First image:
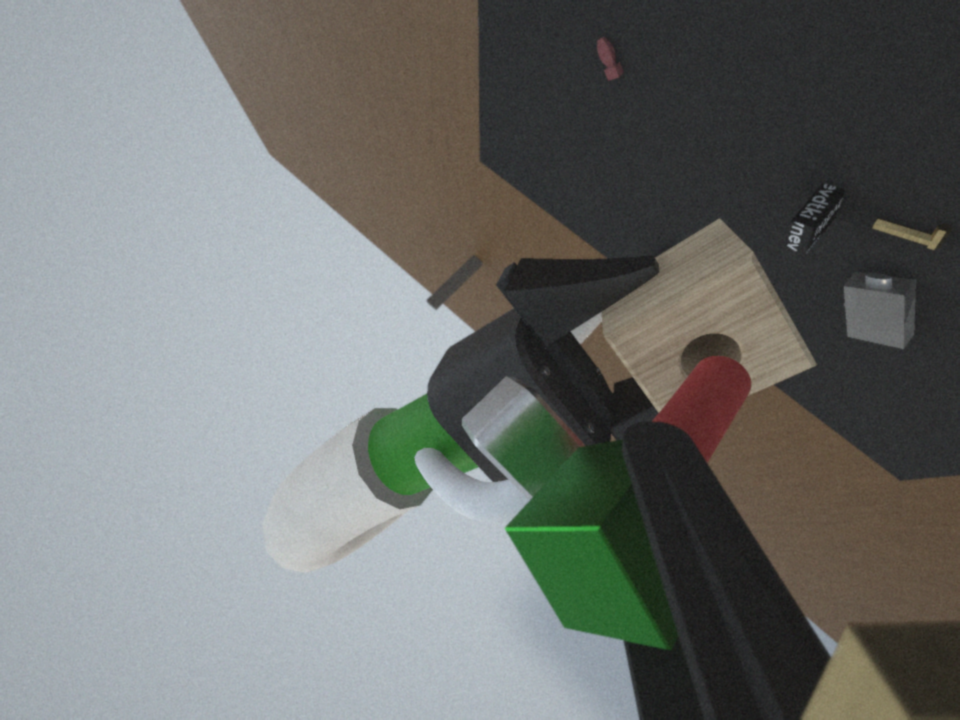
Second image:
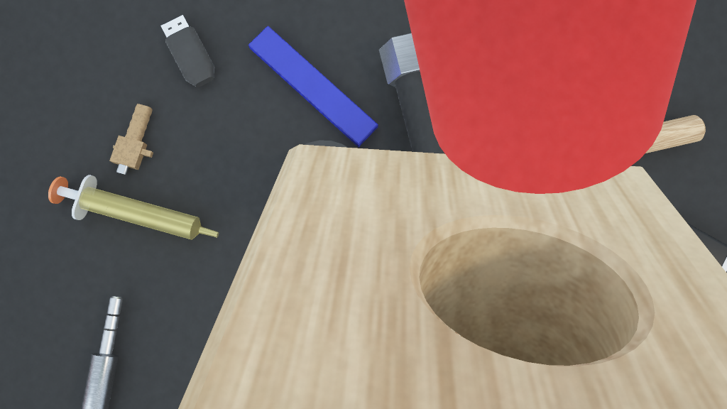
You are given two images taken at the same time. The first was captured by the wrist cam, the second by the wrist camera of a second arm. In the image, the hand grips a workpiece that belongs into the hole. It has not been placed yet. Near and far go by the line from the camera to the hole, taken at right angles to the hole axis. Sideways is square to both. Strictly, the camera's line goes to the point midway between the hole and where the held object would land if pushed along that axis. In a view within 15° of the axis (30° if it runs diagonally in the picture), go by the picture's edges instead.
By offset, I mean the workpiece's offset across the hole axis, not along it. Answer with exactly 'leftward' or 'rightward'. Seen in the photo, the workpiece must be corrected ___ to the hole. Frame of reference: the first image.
leftward
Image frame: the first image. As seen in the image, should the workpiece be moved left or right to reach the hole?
Left
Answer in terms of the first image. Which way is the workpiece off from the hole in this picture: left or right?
right
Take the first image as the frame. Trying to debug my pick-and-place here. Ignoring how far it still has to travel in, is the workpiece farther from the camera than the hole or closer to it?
Closer
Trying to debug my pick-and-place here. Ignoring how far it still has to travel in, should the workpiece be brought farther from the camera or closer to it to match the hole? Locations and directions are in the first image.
Farther
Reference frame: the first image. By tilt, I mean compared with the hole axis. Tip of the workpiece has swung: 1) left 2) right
2
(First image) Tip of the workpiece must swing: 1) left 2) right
1
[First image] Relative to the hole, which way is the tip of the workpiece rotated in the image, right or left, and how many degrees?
Right, 26.7 degrees
